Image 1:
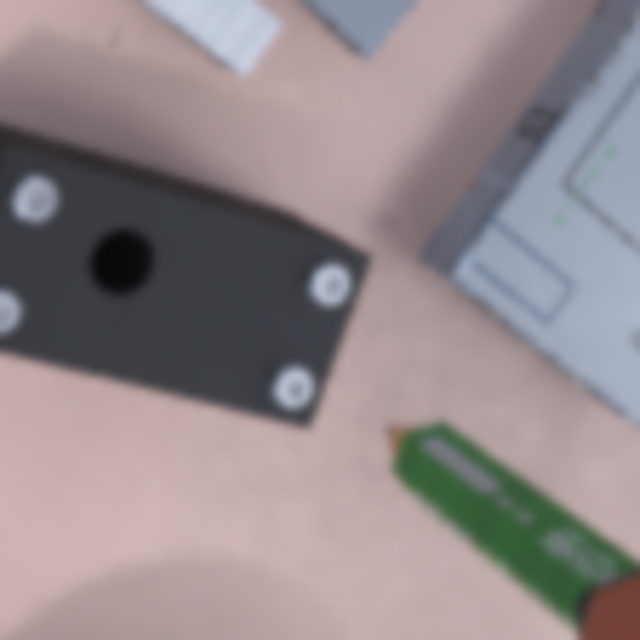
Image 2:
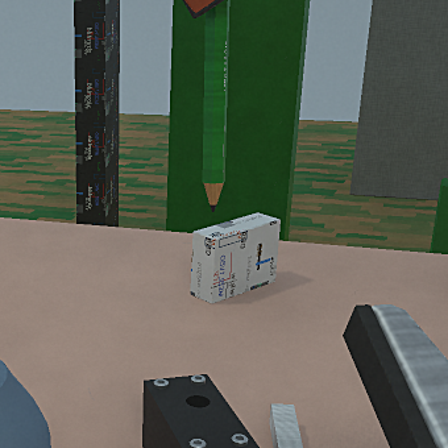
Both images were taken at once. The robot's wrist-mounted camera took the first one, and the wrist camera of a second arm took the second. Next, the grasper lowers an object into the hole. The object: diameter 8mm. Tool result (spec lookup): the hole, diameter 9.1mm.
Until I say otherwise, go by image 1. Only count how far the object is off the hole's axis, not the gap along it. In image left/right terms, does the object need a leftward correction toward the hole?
Yes

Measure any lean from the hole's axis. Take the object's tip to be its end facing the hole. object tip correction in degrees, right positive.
-5

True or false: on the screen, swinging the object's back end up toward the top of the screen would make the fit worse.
True

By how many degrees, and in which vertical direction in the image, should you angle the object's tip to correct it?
3° up

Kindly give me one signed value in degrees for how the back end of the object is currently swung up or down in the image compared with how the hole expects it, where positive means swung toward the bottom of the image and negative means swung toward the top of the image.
-3°
